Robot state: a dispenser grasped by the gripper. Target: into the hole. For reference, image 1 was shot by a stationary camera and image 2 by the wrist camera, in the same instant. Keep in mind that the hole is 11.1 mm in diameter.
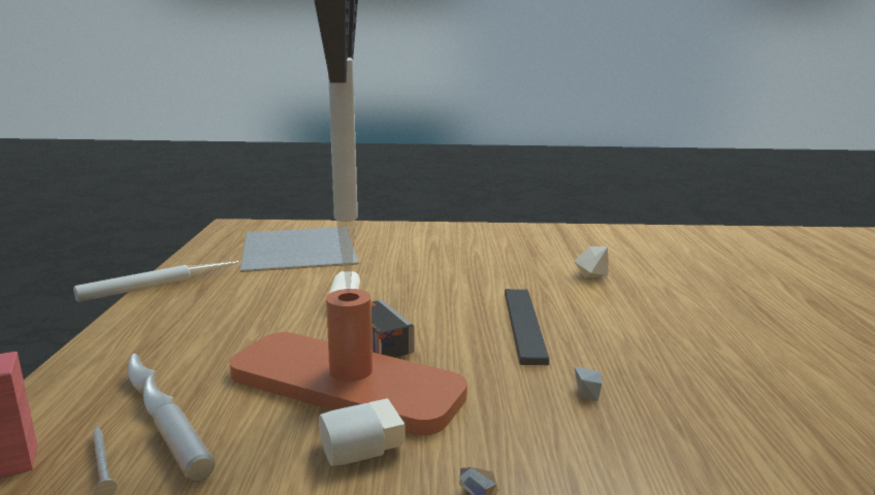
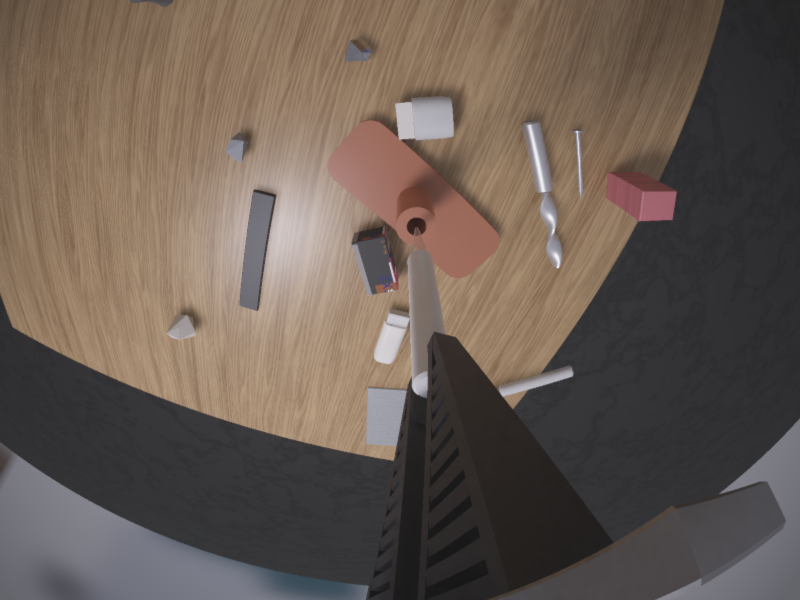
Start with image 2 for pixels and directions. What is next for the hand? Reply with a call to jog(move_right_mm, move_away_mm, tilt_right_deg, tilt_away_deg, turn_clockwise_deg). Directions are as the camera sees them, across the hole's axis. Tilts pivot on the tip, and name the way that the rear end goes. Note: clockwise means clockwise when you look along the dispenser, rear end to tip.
jog(0.1, 0.1, 0, 0, 0)
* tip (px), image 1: (348, 291)
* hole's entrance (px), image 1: (348, 297)
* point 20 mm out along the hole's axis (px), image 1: (347, 260)
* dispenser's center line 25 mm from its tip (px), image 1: (346, 245)
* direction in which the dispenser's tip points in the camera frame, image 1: [-0.01, 0.95, 0.32]
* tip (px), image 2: (416, 228)
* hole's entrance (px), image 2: (416, 226)
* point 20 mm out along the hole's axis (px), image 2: (418, 241)
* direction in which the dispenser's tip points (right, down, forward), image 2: [0.01, -0.55, 0.83]
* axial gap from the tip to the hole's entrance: 3 mm
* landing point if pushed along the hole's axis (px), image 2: (416, 226)
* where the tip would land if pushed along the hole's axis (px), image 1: (348, 297)
